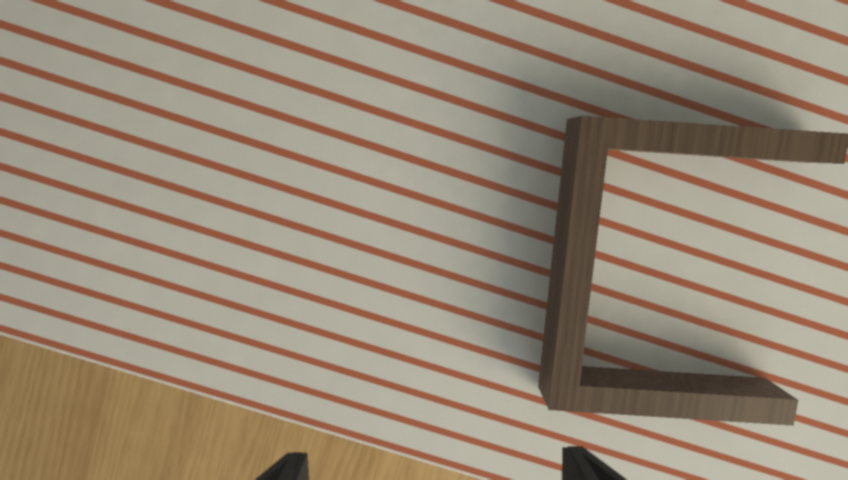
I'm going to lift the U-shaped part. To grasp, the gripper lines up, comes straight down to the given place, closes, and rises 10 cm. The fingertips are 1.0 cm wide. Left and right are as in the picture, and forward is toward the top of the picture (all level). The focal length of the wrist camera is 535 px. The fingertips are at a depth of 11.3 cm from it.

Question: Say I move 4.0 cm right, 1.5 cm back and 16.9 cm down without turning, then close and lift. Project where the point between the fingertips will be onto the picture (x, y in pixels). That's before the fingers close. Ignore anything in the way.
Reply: [505, 306]

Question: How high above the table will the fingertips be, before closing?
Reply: 1.6 cm

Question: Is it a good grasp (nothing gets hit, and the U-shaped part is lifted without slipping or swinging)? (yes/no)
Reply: no
